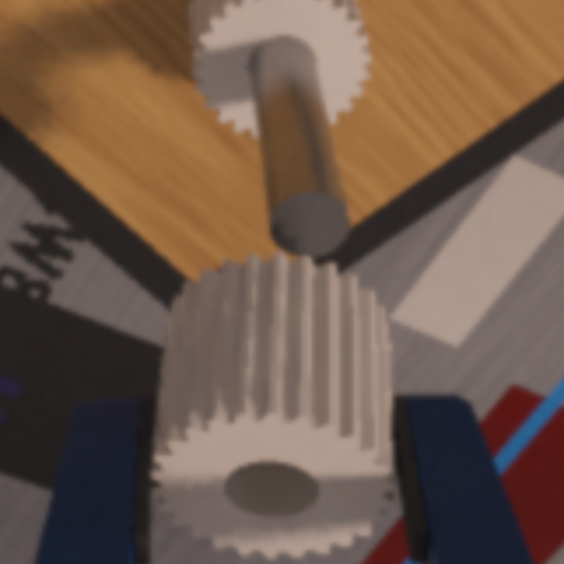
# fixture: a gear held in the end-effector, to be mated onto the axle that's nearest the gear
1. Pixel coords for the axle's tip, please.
(309, 225)
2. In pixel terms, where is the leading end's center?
(277, 328)
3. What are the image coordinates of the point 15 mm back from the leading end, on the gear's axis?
(273, 439)
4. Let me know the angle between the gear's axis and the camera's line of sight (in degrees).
50.5°
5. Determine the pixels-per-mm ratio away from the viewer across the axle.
6.8
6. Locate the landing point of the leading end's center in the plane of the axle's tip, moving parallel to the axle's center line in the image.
(271, 277)
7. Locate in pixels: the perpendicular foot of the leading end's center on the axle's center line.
(318, 274)
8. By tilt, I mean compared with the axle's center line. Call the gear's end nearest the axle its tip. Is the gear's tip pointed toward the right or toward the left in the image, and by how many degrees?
Toward the right, 7.7°
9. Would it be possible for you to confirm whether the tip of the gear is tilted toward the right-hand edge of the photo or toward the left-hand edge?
It is tilted toward the right-hand edge.
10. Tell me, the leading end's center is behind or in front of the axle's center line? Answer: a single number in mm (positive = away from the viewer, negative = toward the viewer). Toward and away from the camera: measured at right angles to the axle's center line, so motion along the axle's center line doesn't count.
7
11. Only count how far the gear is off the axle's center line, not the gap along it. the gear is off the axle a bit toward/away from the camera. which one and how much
away, 7 mm
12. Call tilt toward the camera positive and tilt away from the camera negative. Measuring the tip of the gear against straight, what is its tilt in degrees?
+8.4°
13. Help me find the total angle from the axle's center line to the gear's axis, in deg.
11.4°
